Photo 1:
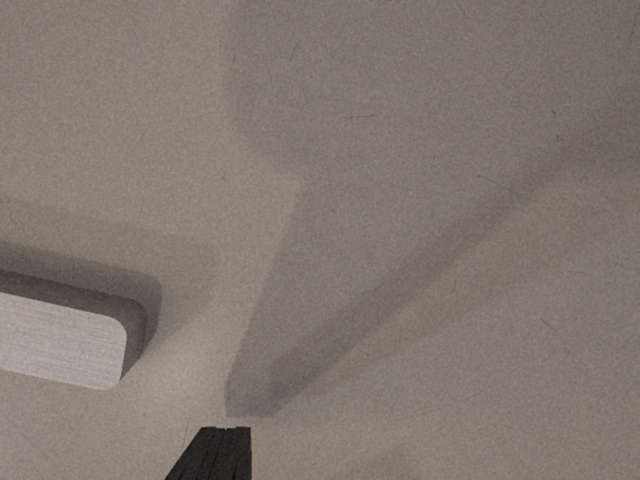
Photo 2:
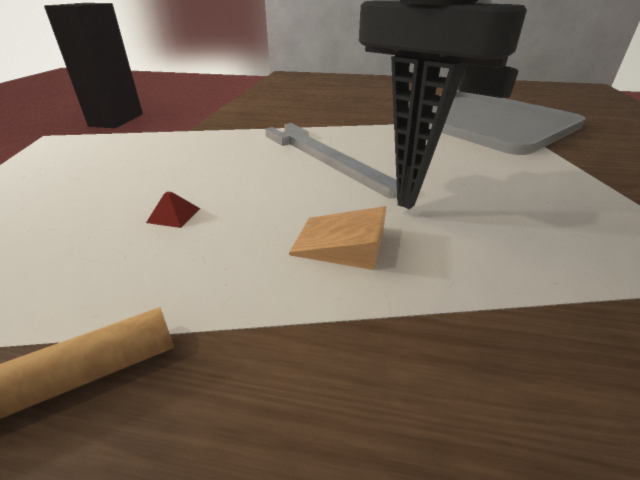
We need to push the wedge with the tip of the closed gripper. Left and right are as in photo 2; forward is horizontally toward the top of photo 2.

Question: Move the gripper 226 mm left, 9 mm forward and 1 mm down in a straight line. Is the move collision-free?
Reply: No.
